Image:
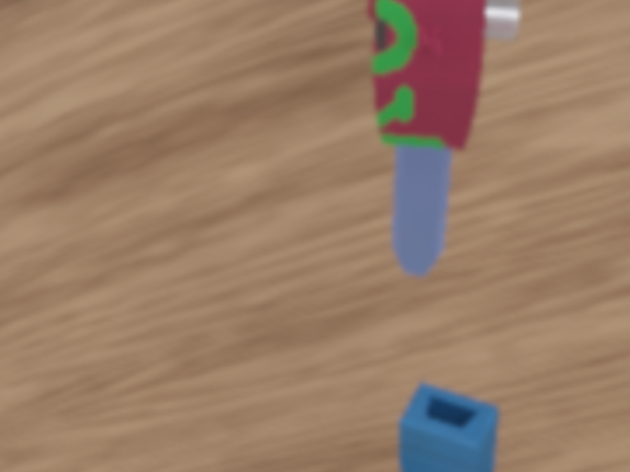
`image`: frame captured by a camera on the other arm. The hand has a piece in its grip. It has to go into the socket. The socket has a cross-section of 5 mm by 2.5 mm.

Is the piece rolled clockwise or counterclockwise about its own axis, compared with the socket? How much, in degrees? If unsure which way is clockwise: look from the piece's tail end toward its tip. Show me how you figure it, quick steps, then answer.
Across its tip, its midline runs from [402, 270] to [429, 272]
Matched to the socket, that would run from [403, 267] to [428, 274]
So it's rolled about 19° counterclockwise
So: counterclockwise, 19°

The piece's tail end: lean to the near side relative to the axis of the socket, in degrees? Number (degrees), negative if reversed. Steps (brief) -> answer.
If it were straight, the piece would be seen about 45° from end-on
It's seen about 53° from end-on
Its tail end leans 53 - 45 = 8° to the far side, so its tip points to the near side
So: -8

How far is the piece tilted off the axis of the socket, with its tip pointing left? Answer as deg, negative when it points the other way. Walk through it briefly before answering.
Tip at [415, 271]
20 mm back along its center line: [428, 74]
If it were straight, that would be at [412, 91]
The difference has a component of 15.2 px right
At about 12.83 px/mm, that's 15.2 / 12.83 = 1.2 mm
Its tail end leans asin(1.2 / 20) = 3° that way, so its tip points left
So: 3

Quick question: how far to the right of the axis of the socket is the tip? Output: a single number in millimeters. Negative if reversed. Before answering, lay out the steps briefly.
Tip at [415, 271], socket at [449, 412]
Gap along the axis ≈ 9.9 mm
Pushed straight in, it lands at [417, 343]
Its miss has a component of 32.4 px left
Scale that way ≈ 10.63 px/mm
Offset = 32.4 / 10.63 = 3.0 mm
So: -3.0

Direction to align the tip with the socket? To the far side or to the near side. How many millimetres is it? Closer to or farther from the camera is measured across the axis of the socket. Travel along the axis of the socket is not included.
near side, 8.4 mm

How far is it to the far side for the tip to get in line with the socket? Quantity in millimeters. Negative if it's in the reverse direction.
-8.4

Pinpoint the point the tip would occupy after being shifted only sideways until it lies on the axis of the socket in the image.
[450, 340]
